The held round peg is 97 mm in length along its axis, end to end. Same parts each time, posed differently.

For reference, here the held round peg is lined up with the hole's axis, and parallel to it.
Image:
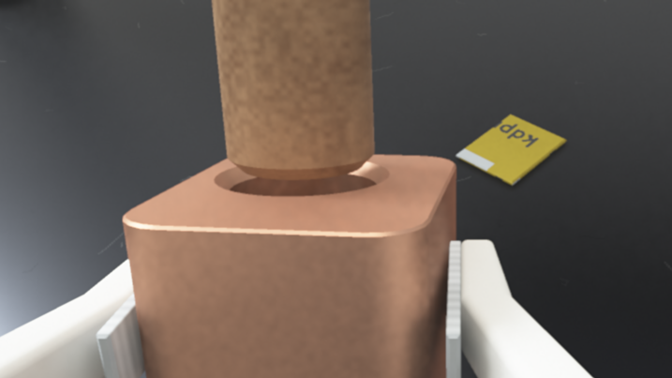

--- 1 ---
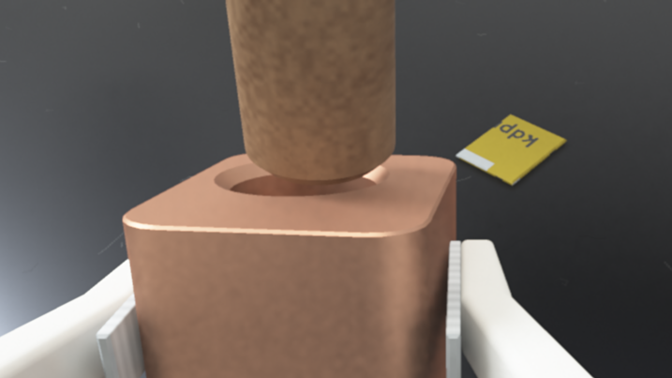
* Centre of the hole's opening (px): (303, 175)
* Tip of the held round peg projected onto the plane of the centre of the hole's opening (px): (323, 177)
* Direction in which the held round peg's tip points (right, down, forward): [-0.05, 0.80, 0.60]
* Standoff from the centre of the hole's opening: 3.6 mm

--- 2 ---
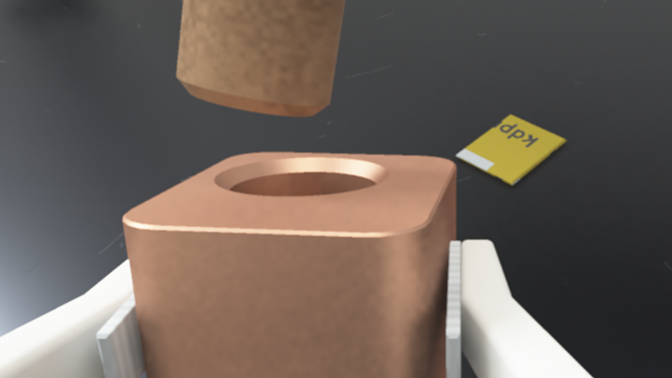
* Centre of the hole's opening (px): (303, 175)
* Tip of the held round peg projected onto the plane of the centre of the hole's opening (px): (259, 175)
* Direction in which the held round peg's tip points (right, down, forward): [-0.20, 0.93, 0.29]
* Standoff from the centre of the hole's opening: 11.2 mm

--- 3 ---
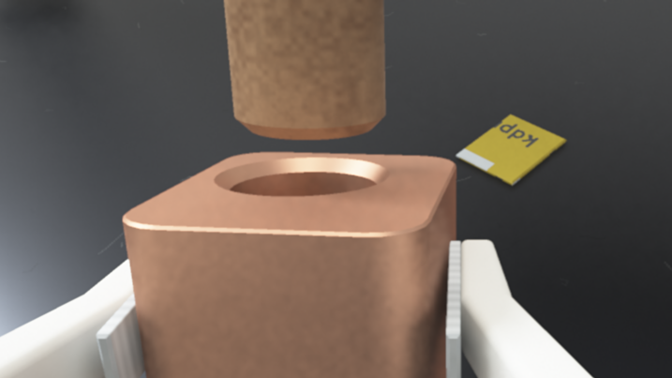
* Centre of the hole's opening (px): (303, 175)
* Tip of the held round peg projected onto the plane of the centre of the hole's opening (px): (314, 176)
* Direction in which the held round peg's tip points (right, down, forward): [-0.02, 0.93, 0.37]
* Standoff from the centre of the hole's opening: 7.7 mm

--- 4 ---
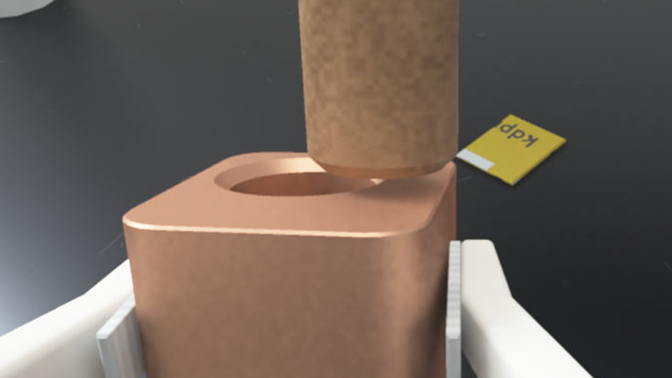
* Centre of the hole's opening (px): (303, 175)
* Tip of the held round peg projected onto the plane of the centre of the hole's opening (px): (384, 181)
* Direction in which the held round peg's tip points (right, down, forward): [-0.01, 0.94, 0.34]
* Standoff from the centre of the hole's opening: 2.5 mm

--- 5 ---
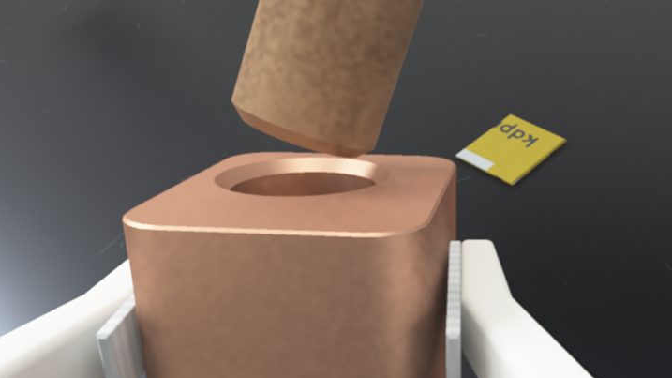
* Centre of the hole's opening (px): (303, 175)
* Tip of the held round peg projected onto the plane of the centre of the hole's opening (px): (303, 175)
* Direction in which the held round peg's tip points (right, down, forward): [-0.34, 0.91, 0.24]
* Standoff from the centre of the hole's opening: 6.0 mm

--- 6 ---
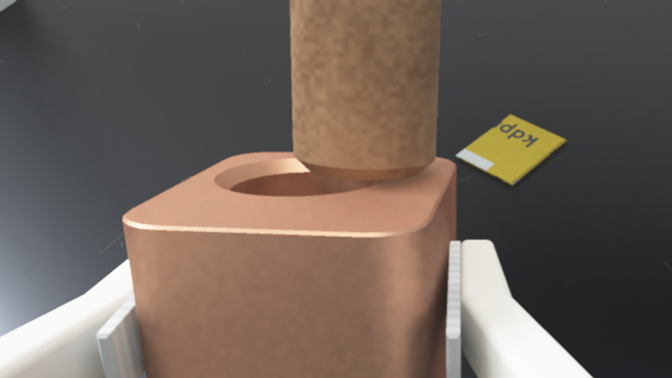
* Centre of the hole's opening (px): (303, 175)
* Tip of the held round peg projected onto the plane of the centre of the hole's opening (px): (365, 171)
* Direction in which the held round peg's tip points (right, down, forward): [-0.05, 0.95, 0.32]
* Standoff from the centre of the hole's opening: 0.6 mm

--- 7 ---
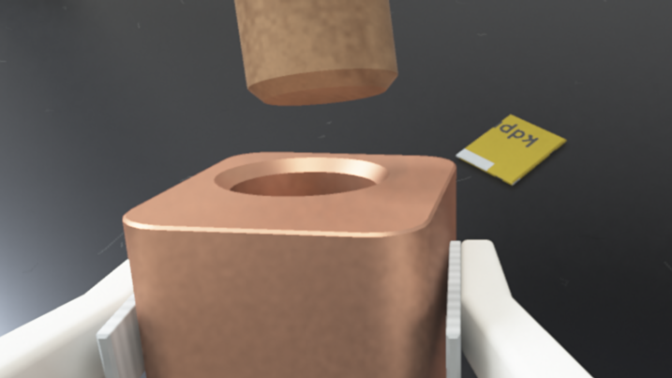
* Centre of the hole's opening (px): (303, 175)
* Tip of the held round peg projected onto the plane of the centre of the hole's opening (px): (330, 176)
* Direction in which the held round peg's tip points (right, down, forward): [0.12, 0.99, 0.11]
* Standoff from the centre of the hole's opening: 12.2 mm
